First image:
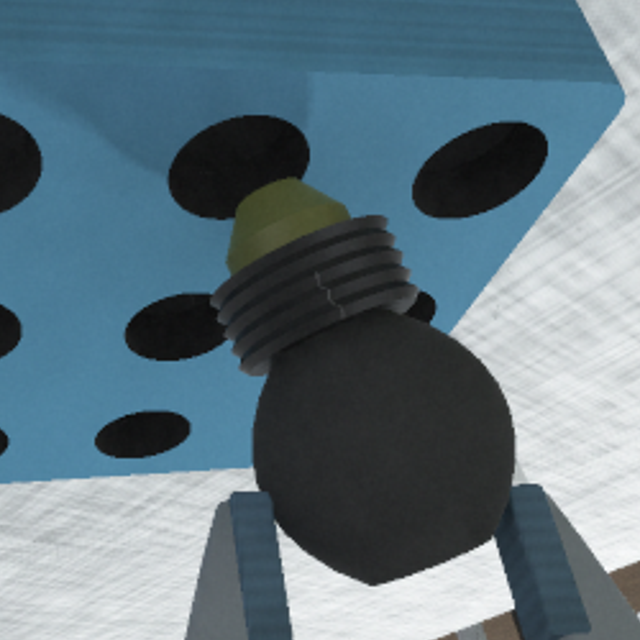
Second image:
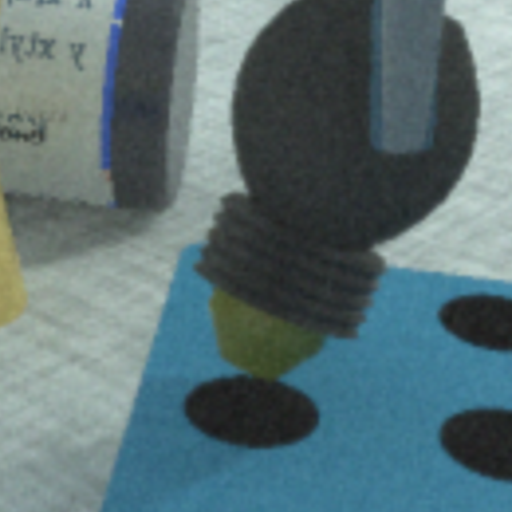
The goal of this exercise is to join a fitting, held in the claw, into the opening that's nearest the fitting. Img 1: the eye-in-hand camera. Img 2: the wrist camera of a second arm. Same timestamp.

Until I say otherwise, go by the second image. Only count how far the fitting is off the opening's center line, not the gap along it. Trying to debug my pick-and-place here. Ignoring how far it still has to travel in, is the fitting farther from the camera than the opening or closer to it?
Farther
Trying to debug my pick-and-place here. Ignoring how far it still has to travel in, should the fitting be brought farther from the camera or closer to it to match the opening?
Closer
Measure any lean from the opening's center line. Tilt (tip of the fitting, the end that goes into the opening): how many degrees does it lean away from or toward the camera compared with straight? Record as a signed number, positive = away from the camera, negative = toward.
-17°
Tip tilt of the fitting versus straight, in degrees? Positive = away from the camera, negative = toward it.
-17°
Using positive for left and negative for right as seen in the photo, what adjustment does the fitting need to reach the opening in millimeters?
-1.2 mm
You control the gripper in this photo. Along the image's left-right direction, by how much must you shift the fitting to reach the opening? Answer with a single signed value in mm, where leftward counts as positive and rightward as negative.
-1.2 mm
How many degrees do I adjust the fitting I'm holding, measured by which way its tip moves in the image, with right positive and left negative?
16°
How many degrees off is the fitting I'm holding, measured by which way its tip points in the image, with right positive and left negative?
-16°
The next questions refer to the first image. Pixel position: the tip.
(267, 196)
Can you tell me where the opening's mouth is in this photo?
(238, 170)
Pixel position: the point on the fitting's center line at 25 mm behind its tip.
(334, 345)
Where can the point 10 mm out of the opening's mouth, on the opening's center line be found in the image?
(252, 220)
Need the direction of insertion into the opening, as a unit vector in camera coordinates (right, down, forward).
[-0.16, -0.88, 0.44]
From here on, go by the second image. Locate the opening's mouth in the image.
(251, 410)
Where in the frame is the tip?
(248, 366)
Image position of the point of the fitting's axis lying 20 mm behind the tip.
(297, 250)
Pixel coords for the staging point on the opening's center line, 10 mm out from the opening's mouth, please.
(257, 356)
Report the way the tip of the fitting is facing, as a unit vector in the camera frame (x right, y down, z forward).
[-0.38, 0.85, 0.35]
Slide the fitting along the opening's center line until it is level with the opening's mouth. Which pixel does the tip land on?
(245, 400)
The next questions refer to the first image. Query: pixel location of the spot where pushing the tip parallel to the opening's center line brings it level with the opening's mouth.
(258, 164)
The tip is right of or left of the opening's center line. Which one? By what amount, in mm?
3.2 mm right
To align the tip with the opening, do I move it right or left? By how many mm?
3.2 mm left
